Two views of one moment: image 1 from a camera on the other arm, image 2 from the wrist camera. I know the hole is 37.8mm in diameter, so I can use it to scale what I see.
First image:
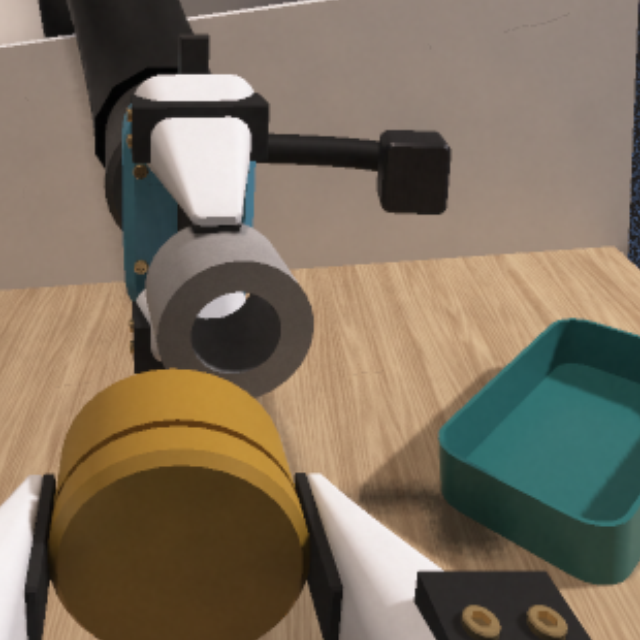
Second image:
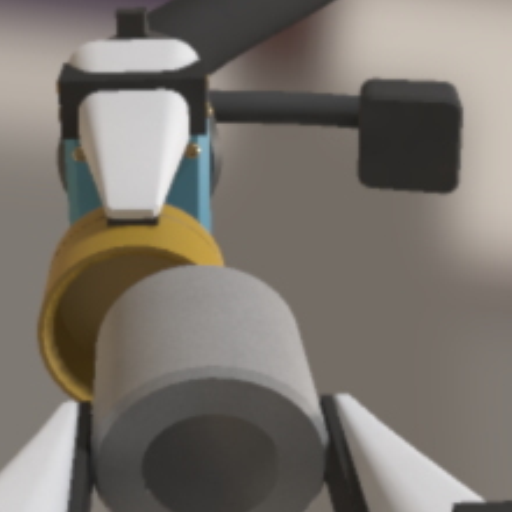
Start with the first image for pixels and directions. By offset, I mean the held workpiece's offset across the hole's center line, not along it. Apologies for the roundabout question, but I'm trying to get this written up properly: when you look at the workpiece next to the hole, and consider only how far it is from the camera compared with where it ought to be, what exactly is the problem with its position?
It's too close to the camera

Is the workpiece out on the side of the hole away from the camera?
No

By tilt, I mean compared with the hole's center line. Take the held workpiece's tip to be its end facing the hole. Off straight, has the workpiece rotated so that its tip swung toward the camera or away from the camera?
Away from the camera

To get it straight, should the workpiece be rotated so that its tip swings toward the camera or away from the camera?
Toward the camera

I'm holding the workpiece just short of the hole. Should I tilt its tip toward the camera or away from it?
Toward the camera.

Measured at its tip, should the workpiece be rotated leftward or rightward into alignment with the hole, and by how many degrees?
Leftward, 5°

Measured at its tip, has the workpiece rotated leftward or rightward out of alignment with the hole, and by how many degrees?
Rightward, 5°

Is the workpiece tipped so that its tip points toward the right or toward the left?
Its tip points toward the right.

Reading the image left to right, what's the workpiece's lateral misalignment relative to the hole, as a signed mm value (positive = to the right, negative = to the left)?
+18.3 mm
